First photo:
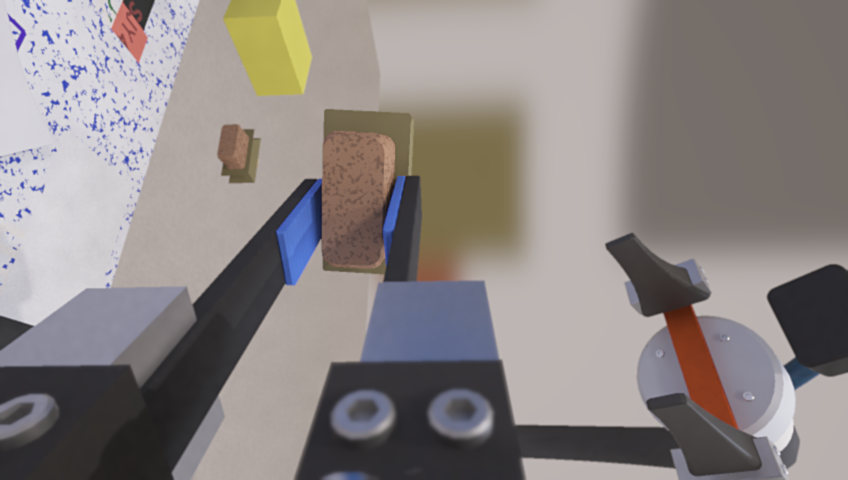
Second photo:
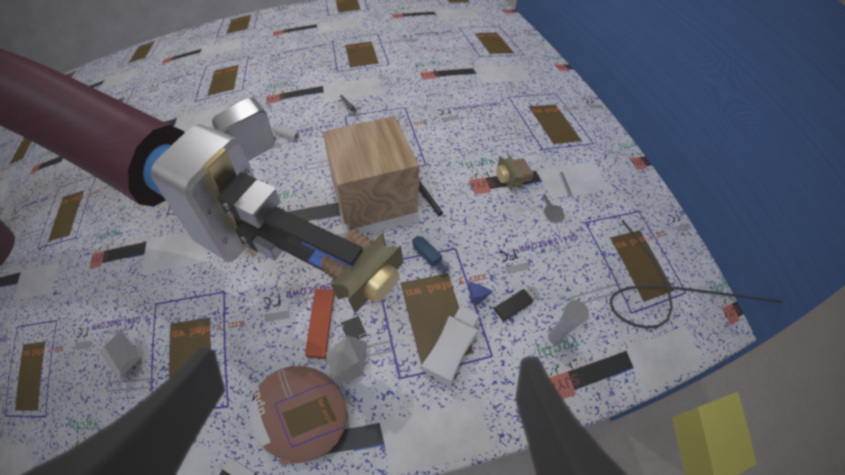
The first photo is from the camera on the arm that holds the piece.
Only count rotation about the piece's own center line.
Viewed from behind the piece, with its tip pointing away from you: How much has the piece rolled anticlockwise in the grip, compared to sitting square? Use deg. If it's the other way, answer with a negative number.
-5
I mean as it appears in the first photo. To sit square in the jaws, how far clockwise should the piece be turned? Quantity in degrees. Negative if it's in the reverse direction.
-5
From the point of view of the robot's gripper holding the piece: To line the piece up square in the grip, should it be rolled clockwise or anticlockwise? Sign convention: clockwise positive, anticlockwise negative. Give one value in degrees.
-5
